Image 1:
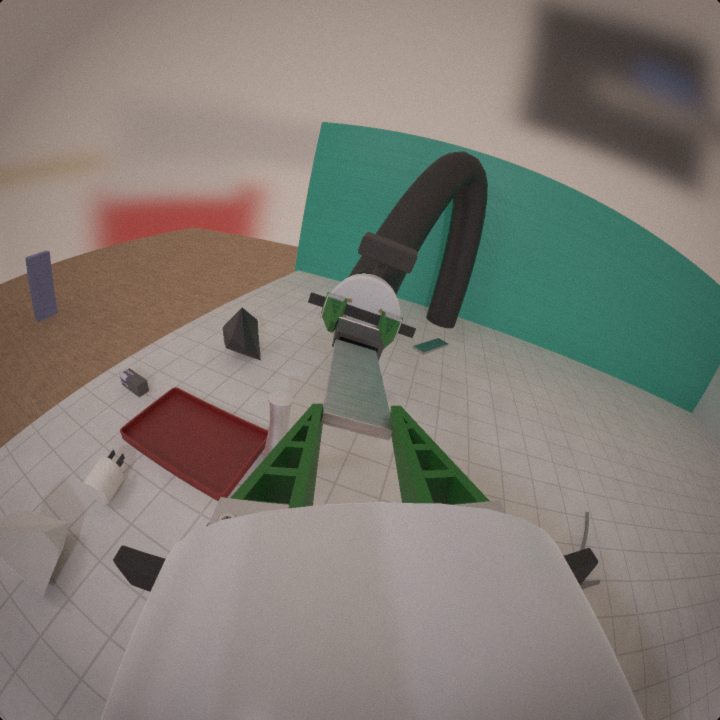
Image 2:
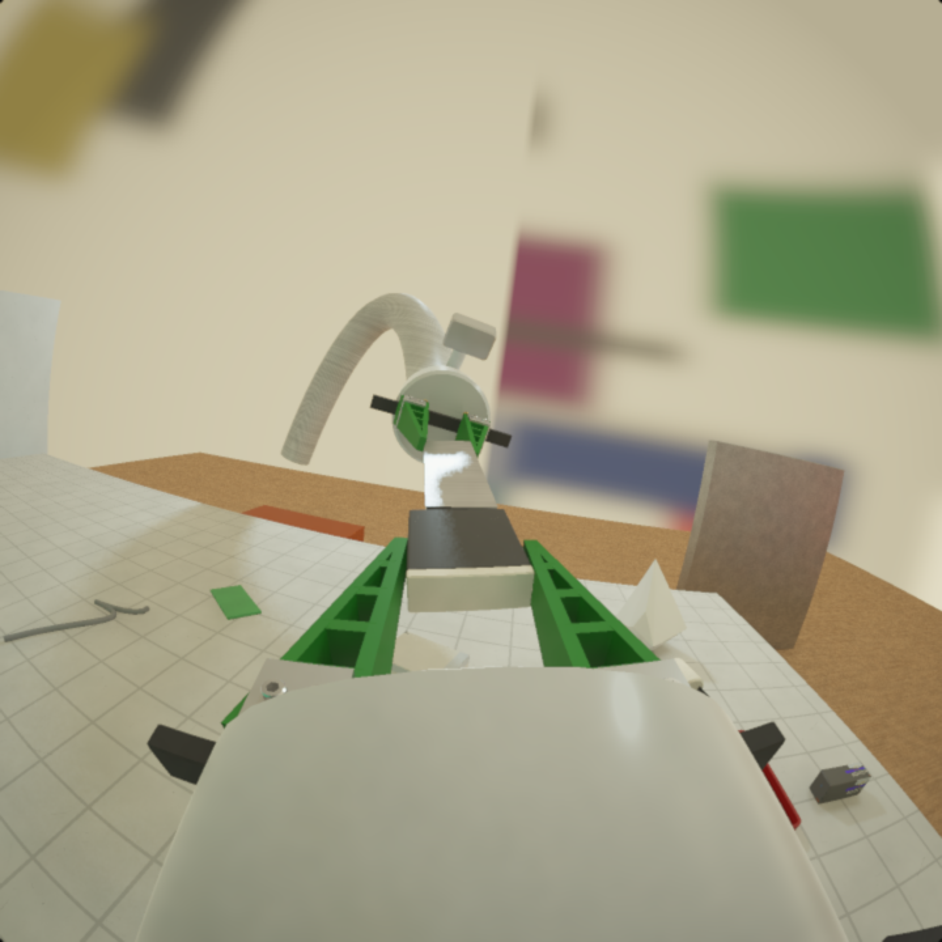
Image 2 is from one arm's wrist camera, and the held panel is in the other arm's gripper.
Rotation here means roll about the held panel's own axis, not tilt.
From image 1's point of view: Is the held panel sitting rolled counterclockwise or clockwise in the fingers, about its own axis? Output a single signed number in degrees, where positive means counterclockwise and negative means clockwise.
-15
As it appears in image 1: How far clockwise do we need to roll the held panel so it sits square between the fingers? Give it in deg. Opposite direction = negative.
-15
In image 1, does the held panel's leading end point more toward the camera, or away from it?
Away
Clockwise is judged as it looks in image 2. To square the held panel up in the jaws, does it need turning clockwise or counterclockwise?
Clockwise
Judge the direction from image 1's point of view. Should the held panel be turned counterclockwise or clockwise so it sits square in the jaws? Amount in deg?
Counterclockwise, 15°
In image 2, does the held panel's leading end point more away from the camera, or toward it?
Toward
